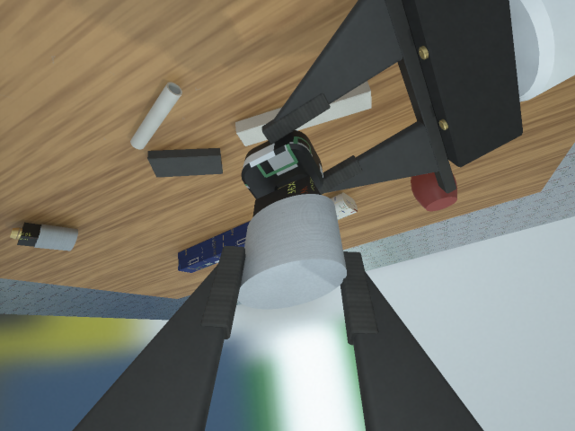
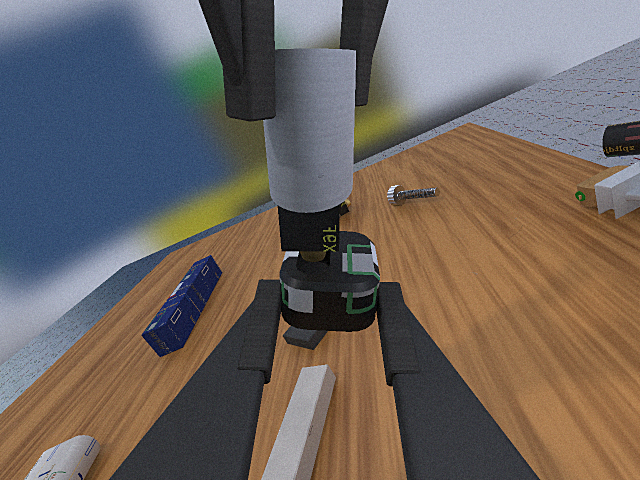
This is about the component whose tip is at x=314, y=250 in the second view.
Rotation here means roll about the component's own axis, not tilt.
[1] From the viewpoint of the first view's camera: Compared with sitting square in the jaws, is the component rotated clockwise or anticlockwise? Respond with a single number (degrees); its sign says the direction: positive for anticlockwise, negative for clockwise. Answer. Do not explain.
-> 31.4
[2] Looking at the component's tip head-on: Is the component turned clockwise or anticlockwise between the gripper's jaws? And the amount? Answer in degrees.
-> clockwise, 31.4°
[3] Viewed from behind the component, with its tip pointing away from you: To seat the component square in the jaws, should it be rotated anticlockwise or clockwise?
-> clockwise
